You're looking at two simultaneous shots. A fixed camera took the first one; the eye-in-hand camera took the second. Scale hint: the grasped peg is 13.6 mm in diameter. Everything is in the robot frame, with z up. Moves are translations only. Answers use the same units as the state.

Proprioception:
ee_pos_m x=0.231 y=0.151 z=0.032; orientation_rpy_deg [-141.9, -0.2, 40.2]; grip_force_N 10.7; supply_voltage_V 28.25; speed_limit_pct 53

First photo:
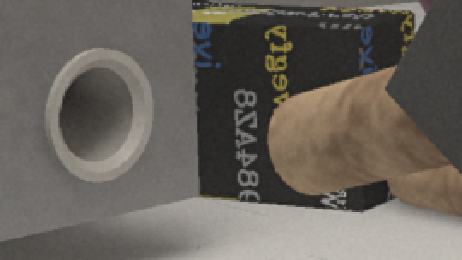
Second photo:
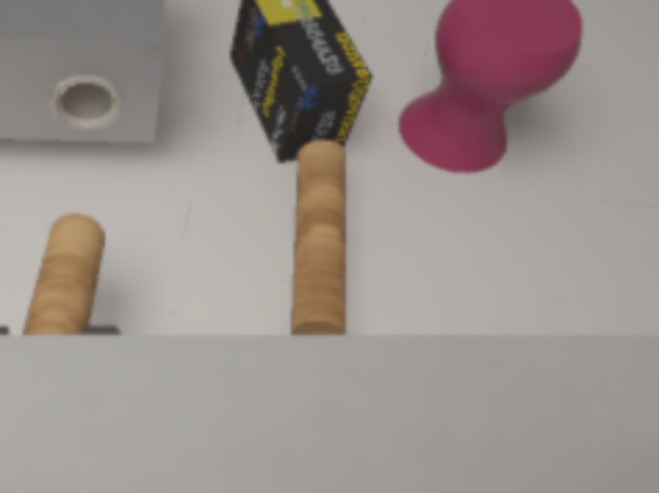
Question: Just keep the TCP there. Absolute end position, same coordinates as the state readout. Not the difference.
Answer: x=0.231 y=0.151 z=0.032
